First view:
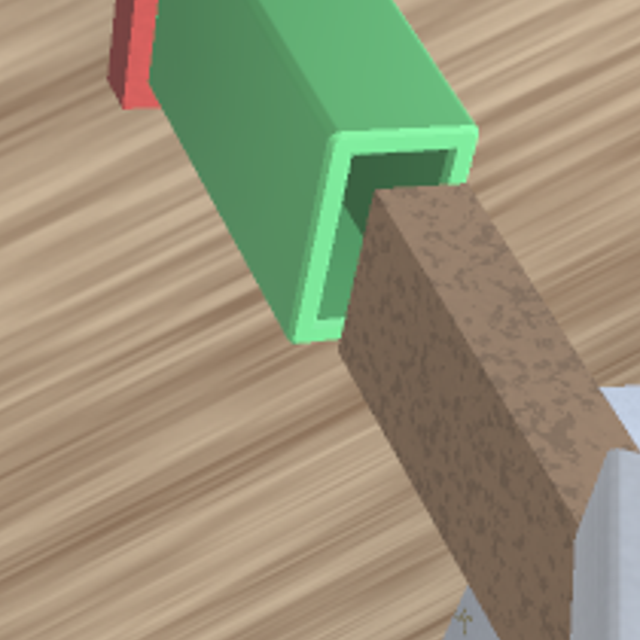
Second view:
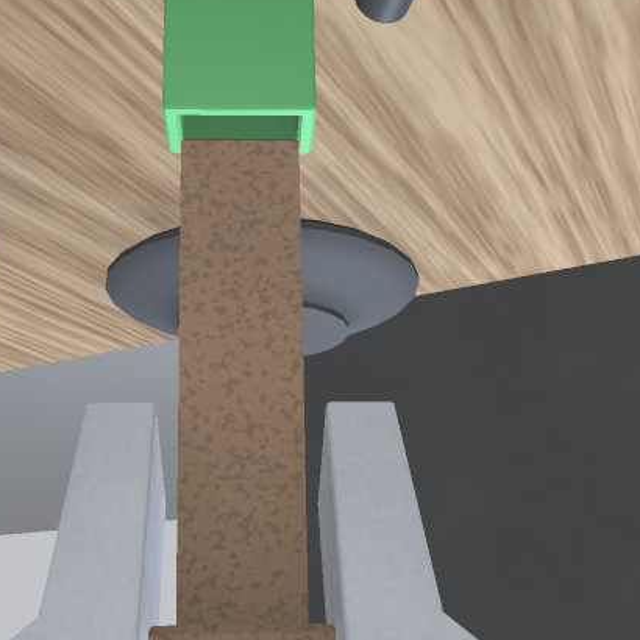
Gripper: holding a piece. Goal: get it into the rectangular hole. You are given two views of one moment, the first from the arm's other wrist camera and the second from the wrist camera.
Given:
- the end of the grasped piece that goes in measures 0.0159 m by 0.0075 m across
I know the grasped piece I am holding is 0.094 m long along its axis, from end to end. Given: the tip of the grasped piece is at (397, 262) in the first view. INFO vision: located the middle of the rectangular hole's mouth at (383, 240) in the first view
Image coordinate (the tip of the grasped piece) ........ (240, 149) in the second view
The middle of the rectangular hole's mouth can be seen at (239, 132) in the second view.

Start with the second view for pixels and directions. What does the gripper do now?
It's lined up and straight, so guide it straight in.
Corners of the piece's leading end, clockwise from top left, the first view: (378, 190), (452, 185), (414, 329), (344, 337)
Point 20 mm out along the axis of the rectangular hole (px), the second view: (240, 266)
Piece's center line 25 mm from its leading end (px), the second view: (241, 320)
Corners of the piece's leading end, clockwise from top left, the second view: (186, 138), (293, 138), (291, 160), (189, 160)
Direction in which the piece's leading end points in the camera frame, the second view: [-0.01, -0.97, 0.23]
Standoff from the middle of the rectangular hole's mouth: 2.7 mm
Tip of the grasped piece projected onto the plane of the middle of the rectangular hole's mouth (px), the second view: (240, 132)
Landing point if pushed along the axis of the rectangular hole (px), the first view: (383, 240)

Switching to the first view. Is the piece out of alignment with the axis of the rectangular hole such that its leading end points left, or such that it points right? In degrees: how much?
0°
